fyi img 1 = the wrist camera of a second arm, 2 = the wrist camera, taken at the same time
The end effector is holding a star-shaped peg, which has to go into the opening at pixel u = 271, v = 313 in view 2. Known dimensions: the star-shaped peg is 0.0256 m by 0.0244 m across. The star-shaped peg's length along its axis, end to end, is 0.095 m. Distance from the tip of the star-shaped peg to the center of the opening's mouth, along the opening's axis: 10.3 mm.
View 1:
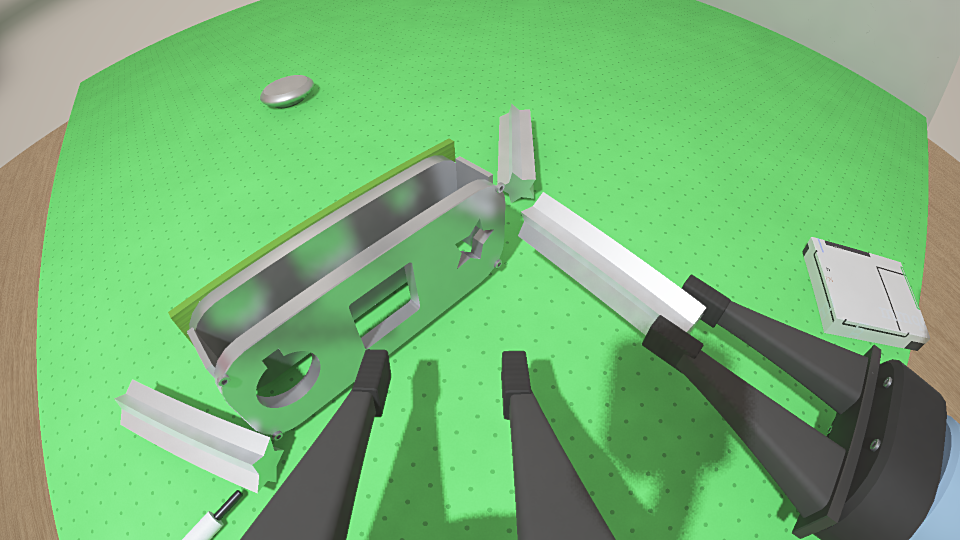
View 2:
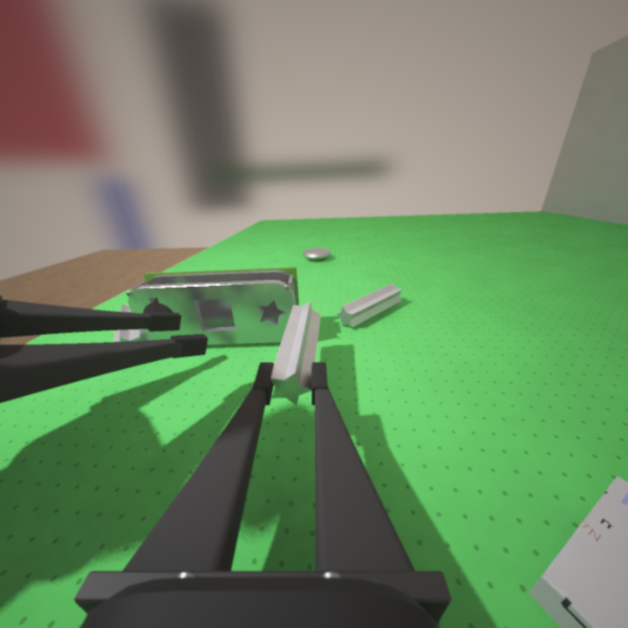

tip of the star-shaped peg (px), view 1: (534, 215)
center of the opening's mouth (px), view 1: (473, 244)
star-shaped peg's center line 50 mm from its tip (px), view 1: (612, 271)
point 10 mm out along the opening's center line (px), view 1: (488, 254)
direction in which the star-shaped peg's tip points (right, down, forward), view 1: [-0.66, -0.57, 0.49]
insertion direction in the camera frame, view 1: [-0.71, -0.52, 0.47]
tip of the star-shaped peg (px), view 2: (305, 313)
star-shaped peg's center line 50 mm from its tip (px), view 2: (298, 345)
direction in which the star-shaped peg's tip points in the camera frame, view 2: [0.08, -0.47, 0.88]
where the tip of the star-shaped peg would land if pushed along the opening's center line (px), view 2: (306, 308)
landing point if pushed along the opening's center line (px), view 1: (519, 205)

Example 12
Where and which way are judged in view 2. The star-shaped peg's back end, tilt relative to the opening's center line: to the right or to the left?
left

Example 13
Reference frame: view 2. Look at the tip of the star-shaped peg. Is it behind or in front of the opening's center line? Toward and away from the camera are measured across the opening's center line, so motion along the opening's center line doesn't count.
in front

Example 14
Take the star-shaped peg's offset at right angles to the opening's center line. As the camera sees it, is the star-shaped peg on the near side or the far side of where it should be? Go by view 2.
the near side

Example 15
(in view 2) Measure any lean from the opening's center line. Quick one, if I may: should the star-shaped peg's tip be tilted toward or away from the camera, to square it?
Away

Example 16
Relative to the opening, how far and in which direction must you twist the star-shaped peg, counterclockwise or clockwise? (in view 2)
Twist it 2° counterclockwise.

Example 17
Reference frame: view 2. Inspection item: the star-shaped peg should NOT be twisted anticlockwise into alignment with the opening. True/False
False

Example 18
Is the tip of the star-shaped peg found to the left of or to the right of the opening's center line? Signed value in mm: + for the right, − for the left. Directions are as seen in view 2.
31.0

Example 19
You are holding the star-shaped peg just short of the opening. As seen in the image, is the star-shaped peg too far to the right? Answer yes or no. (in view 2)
Yes
